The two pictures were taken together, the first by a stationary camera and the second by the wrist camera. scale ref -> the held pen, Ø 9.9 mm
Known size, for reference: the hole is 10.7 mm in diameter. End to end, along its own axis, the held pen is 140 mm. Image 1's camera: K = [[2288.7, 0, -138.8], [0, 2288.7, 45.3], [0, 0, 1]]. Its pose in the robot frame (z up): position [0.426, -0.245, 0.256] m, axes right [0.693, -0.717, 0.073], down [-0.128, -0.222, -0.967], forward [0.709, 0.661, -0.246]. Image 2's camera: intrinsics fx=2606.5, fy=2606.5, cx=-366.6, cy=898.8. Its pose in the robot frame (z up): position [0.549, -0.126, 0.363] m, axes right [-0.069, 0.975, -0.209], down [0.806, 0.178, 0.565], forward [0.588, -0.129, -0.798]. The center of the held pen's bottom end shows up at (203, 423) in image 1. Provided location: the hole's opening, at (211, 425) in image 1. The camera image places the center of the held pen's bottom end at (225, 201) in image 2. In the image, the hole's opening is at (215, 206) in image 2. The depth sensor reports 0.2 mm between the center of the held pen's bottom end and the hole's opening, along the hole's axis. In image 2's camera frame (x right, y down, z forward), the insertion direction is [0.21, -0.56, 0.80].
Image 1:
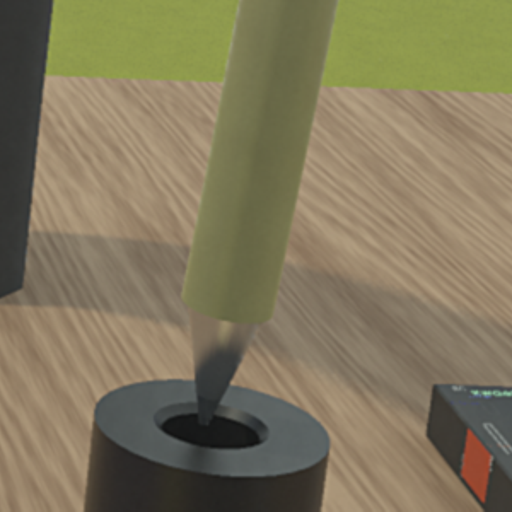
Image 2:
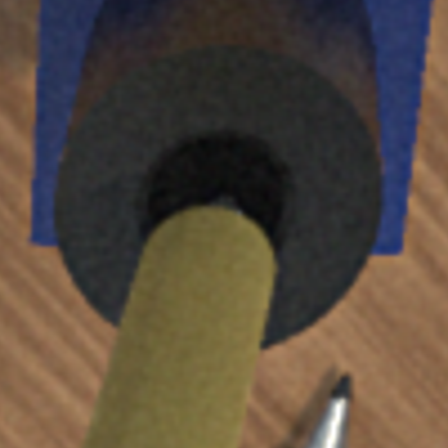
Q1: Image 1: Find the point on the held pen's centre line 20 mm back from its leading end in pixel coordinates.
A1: (238, 251)
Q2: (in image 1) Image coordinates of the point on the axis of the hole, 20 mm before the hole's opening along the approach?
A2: (232, 250)
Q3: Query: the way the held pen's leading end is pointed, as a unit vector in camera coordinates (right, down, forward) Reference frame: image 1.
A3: [-0.14, 0.95, 0.26]
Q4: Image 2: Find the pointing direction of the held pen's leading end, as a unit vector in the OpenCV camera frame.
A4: [0.27, -0.58, 0.77]
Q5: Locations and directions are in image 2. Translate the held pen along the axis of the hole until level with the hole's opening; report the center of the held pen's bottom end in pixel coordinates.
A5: (225, 200)
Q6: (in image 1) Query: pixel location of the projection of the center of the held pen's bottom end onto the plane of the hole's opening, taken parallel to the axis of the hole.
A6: (203, 424)
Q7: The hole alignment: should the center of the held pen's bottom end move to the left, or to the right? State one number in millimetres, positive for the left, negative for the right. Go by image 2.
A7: 0.7
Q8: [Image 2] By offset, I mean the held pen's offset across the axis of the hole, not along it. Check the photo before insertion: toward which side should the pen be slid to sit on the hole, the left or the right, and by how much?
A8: The left, 0.7 mm
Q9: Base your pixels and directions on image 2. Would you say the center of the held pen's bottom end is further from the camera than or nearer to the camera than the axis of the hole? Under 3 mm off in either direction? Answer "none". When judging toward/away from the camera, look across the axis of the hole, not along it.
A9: none
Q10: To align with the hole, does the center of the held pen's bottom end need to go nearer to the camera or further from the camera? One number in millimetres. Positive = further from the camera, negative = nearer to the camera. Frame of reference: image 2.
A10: 0.5
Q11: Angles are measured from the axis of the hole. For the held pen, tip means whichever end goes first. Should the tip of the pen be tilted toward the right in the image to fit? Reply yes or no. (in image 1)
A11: yes
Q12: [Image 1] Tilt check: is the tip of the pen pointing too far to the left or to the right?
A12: left
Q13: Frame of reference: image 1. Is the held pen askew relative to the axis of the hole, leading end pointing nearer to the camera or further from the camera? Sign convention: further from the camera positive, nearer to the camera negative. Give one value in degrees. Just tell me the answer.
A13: 0
